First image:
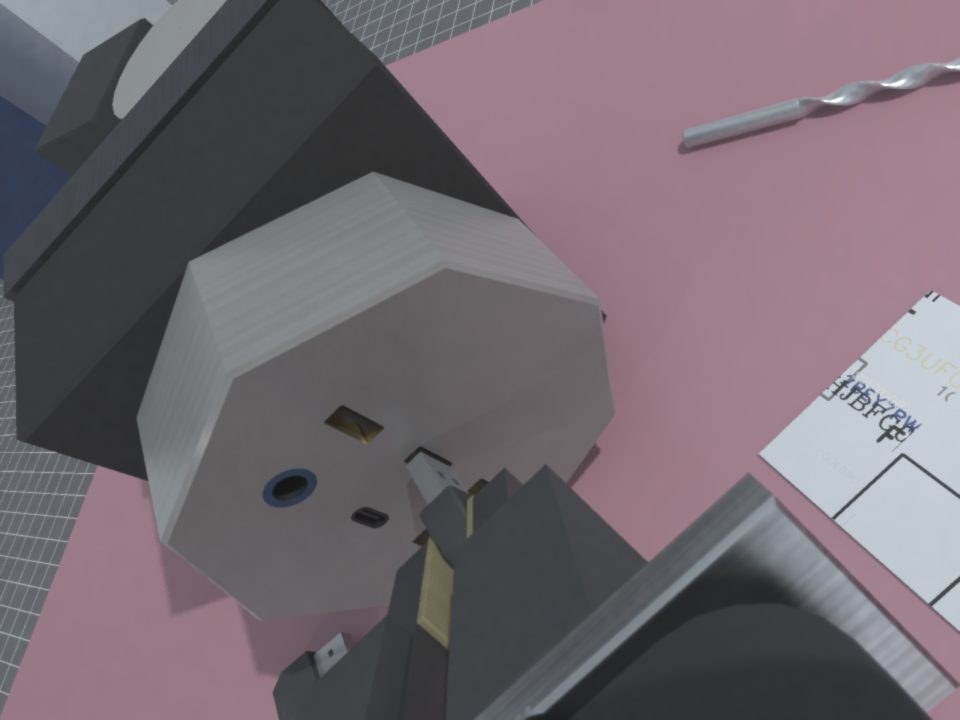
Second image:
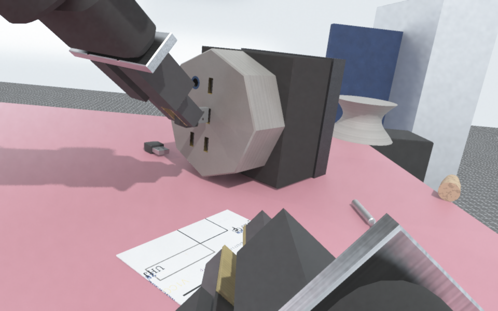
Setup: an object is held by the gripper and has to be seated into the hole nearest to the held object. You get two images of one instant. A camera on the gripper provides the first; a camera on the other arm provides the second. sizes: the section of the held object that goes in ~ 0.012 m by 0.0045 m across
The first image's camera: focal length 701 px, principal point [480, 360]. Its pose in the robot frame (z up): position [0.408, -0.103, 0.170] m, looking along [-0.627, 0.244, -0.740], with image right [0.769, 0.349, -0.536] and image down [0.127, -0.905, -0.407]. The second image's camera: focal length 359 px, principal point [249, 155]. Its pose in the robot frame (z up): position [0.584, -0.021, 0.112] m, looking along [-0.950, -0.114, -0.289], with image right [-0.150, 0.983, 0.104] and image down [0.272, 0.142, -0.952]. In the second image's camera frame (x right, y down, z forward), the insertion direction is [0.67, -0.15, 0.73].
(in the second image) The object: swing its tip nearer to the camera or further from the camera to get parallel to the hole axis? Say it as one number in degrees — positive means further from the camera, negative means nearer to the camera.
-1.3

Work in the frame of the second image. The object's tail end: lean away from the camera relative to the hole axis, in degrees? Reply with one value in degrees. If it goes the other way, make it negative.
-1.3
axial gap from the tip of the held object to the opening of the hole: 1.9 mm
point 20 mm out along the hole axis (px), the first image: [469, 534]
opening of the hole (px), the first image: [429, 462]
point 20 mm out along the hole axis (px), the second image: [188, 117]
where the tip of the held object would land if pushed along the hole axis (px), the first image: [425, 460]

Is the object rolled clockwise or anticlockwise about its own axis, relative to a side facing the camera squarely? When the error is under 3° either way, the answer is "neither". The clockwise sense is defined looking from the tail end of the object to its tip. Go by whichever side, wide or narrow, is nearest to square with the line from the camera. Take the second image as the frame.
clockwise
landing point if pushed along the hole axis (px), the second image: [208, 114]
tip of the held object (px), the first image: [429, 466]
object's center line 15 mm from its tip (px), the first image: [461, 519]
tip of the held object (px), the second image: [206, 114]
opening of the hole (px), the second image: [208, 116]
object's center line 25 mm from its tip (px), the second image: [181, 117]
